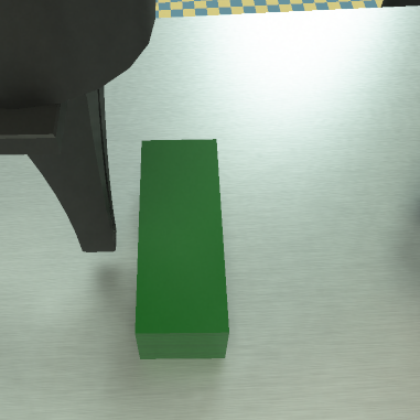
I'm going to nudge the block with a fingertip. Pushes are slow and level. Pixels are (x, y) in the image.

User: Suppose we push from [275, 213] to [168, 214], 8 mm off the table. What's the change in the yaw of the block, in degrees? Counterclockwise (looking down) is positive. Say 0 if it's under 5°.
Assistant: 31
